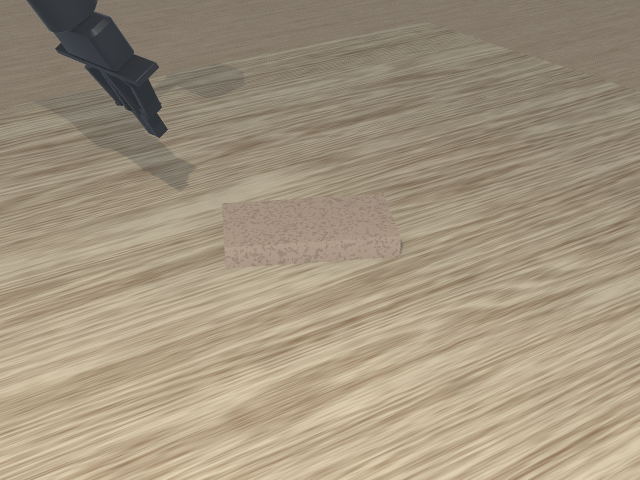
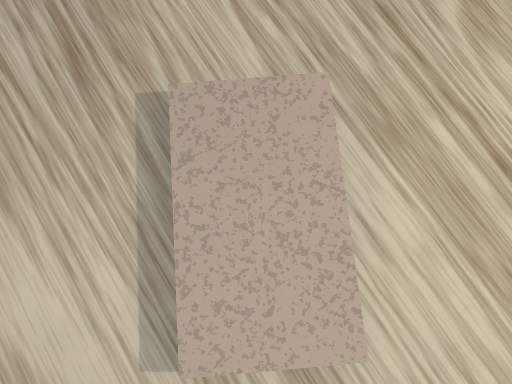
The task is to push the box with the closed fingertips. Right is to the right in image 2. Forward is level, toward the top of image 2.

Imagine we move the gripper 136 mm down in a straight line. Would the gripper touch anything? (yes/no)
yes
